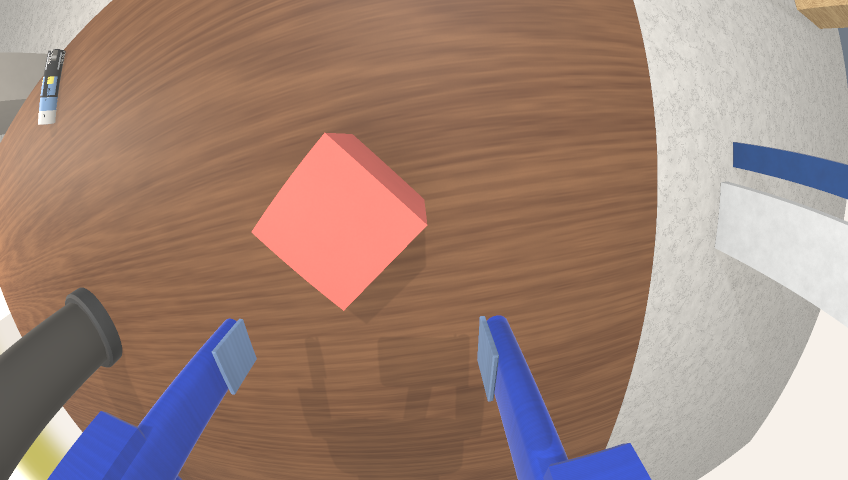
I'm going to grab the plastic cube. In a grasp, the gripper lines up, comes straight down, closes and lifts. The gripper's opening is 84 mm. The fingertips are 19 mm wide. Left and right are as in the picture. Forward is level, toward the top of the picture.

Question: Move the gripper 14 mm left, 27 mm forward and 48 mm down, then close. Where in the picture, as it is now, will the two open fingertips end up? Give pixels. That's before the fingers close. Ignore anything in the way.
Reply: (259, 234) and (432, 225)

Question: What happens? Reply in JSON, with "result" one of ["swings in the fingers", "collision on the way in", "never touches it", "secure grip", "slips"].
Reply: {"result": "secure grip"}

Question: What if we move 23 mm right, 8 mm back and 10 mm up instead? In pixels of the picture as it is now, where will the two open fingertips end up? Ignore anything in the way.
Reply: (302, 379) and (546, 368)

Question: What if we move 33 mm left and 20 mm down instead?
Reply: (211, 307) and (386, 310)

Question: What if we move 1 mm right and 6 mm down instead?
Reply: (258, 330) and (477, 328)

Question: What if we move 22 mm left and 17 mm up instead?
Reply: (185, 357) and (414, 373)
